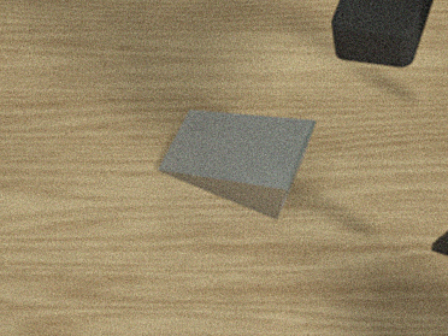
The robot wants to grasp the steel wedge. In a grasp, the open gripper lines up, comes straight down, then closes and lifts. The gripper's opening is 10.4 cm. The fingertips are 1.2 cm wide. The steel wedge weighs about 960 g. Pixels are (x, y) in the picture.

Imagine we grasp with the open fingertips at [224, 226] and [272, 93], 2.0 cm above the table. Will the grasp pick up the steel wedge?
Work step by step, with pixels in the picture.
Way in: clear.
The fingers overlap it by 1.7 cm from their tips.
Width at the pads: 5.2 cm
Once gripped, the pads press on it about 5° from head-on.
Weight: about 960 g
Center of mass: [251, 160], 0.1 cm horizontally from the middle of where it's gripped
The pads can hold that.
Answer: Yes
